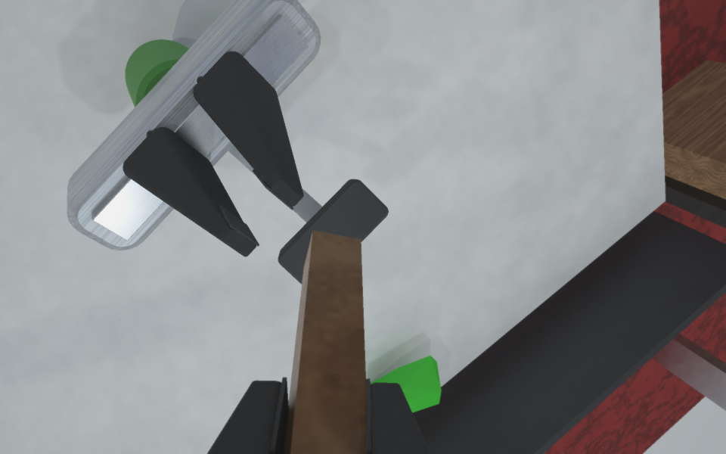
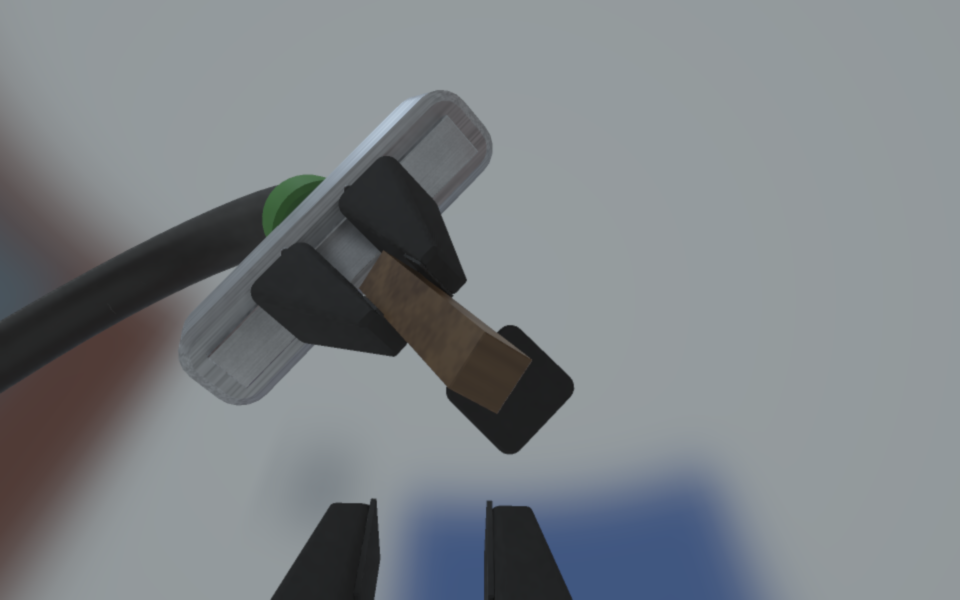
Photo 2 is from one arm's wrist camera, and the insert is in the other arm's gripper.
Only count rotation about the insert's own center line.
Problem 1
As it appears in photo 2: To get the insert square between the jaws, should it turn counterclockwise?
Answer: No

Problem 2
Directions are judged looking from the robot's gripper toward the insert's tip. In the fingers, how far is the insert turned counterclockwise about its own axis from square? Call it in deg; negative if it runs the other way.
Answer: -12.6

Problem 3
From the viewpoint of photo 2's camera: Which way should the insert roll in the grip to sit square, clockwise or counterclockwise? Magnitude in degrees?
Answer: 12.6 deg clockwise
